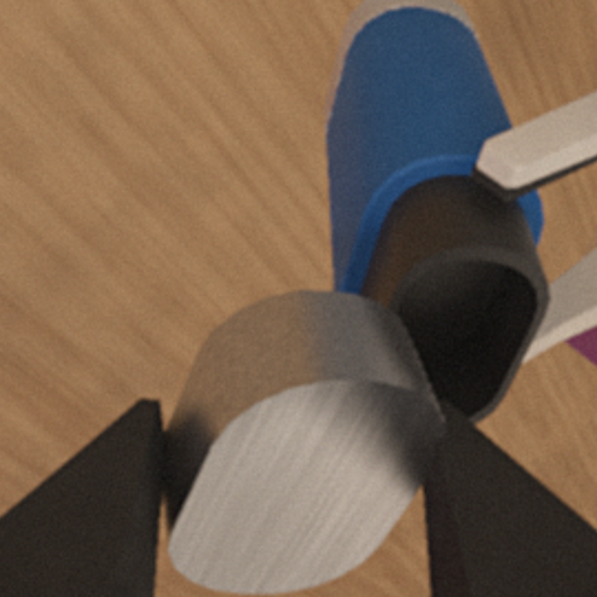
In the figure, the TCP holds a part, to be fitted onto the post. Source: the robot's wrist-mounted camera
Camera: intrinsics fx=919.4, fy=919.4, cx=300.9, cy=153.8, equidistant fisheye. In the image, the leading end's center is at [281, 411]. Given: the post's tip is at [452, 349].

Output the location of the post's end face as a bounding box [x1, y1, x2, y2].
[359, 246, 550, 434]
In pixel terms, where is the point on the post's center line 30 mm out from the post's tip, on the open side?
[482, 520]
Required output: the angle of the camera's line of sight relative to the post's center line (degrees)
45
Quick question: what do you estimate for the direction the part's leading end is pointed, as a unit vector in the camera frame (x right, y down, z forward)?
[-0.19, -0.53, 0.83]
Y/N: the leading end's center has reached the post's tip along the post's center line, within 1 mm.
no
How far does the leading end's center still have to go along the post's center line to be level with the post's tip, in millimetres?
8.6 mm
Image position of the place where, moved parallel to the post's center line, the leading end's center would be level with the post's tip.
[282, 367]
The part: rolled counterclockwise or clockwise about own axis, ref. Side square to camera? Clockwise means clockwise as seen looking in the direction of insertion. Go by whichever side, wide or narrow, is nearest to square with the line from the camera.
clockwise
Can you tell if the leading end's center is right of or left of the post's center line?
left
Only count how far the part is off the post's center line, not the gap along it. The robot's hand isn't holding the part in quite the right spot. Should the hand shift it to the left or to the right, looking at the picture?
It should shift it to the right.
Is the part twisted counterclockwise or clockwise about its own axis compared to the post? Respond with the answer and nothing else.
clockwise
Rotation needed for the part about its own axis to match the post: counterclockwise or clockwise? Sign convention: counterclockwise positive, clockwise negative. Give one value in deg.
9
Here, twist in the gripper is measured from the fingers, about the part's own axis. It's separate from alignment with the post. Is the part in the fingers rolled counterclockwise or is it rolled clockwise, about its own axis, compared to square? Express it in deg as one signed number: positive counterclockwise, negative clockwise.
-21
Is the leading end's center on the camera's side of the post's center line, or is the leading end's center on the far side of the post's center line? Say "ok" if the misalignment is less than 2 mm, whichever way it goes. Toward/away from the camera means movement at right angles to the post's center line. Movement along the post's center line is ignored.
ok
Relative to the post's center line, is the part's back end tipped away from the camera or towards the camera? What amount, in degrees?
2° away
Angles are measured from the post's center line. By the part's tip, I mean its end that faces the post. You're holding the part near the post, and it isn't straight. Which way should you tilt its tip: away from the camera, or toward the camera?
away
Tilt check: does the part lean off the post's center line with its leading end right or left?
left
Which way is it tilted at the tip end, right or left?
left
